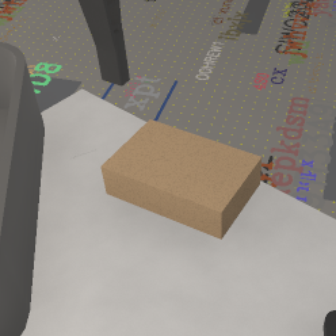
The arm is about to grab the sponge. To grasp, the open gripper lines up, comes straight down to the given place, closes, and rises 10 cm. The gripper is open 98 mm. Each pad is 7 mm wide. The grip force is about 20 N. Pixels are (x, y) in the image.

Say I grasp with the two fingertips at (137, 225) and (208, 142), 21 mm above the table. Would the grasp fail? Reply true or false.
true
